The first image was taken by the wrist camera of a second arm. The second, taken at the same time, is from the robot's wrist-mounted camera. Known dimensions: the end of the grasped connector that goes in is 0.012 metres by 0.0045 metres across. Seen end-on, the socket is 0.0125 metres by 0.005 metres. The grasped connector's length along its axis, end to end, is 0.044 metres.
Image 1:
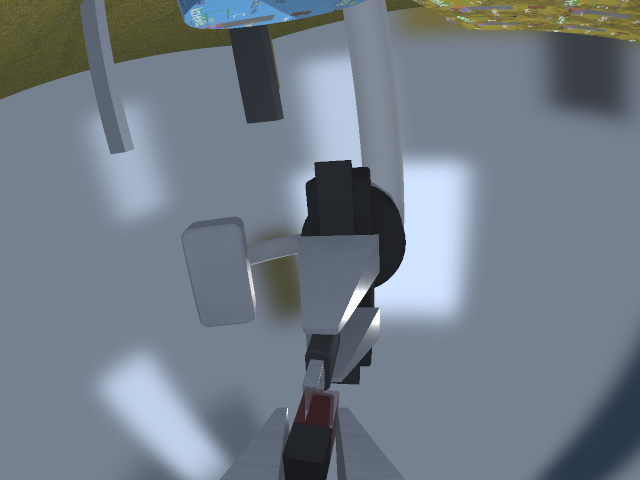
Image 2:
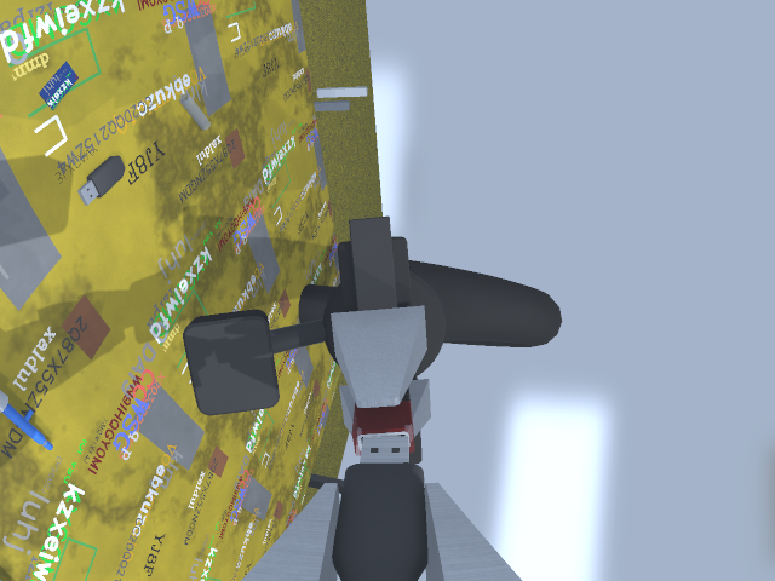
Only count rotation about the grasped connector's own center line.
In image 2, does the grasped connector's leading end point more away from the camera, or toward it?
Away
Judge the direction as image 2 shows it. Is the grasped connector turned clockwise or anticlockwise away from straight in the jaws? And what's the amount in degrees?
Anticlockwise, 3°
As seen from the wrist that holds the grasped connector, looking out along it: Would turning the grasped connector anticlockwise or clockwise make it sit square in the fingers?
Clockwise
